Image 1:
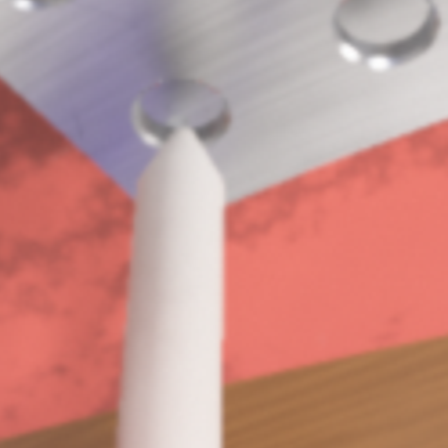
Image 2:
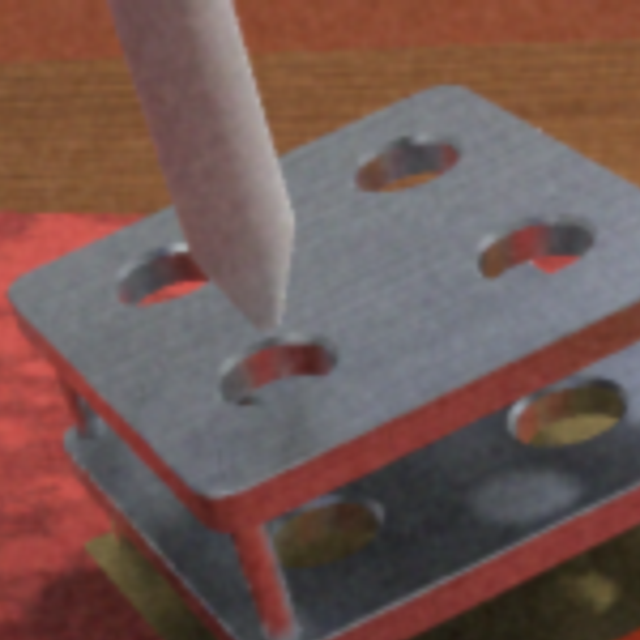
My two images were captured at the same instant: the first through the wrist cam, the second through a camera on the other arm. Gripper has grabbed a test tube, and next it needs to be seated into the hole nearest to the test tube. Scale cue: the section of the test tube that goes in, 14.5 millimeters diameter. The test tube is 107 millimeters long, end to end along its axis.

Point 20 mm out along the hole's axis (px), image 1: [176, 193]
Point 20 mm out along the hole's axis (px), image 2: [234, 233]
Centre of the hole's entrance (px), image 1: [181, 116]
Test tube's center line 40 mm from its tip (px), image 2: [180, 39]

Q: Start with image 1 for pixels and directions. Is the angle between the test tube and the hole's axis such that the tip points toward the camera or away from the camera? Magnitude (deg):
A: Toward, 2°

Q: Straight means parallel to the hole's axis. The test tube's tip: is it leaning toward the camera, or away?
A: toward

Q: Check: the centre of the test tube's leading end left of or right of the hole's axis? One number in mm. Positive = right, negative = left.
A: 0.6
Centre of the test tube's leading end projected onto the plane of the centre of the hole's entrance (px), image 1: [184, 112]
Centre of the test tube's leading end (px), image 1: [183, 134]
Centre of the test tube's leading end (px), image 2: [268, 324]
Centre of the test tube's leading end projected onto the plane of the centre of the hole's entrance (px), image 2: [280, 364]
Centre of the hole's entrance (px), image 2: [274, 368]
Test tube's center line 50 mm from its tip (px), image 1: [171, 375]
